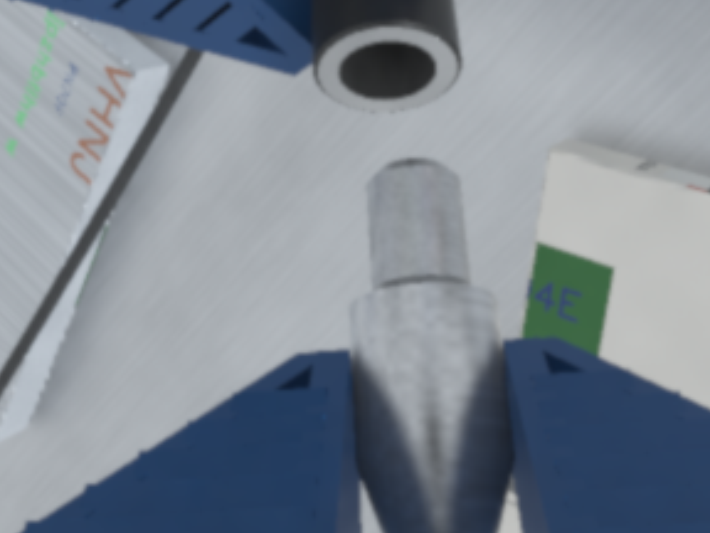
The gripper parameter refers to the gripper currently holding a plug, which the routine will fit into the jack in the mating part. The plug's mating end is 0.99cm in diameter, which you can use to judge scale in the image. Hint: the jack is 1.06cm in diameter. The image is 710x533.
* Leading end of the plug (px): (412, 170)
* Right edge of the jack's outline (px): (436, 67)
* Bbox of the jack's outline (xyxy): [338, 40, 436, 100]
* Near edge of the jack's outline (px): (384, 40)
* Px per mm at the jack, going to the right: 9.3
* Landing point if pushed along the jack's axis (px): (406, 100)

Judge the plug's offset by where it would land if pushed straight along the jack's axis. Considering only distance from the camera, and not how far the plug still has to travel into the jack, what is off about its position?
It is too far from the camera

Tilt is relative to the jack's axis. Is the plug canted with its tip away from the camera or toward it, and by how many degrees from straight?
Tip toward the camera, 10°

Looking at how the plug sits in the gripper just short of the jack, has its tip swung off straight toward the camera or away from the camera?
Its tip has swung 10° toward the camera.
